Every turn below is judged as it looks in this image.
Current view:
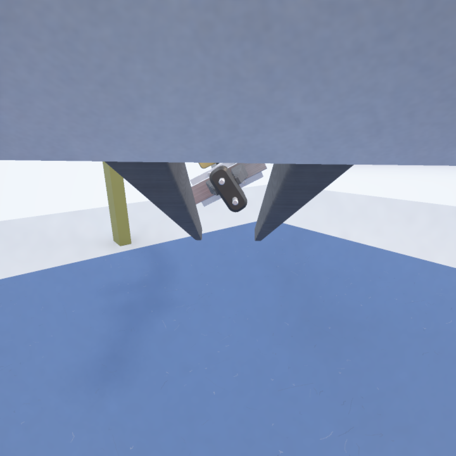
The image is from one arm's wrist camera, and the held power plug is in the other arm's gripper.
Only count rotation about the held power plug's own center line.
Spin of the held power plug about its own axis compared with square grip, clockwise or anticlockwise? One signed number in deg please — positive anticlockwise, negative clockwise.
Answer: 7
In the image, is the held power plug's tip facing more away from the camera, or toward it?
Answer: Toward
